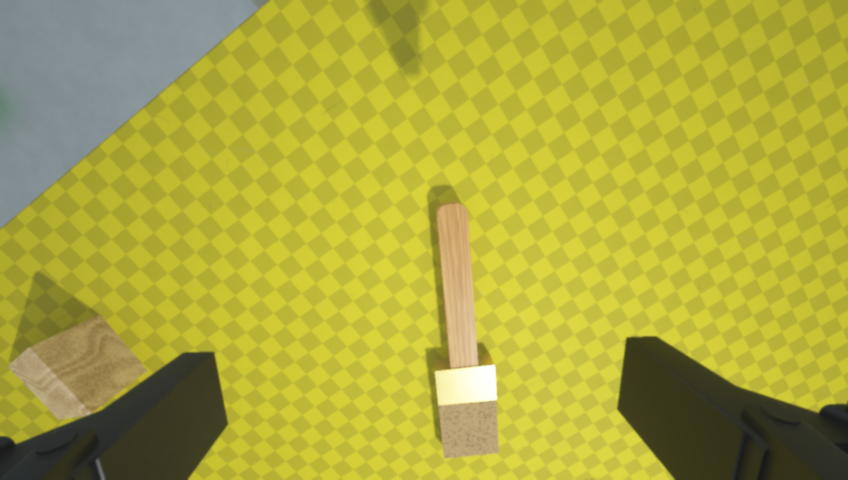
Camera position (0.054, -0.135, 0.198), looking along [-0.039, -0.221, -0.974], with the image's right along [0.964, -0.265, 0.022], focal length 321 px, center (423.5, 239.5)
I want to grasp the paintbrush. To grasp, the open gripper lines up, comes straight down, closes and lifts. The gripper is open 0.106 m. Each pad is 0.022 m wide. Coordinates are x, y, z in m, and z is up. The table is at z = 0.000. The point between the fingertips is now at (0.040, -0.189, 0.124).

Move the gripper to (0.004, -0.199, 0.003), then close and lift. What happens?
A finger hits the paintbrush on the way in.

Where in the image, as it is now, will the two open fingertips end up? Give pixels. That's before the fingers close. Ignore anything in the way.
(286, 287) and (451, 282)
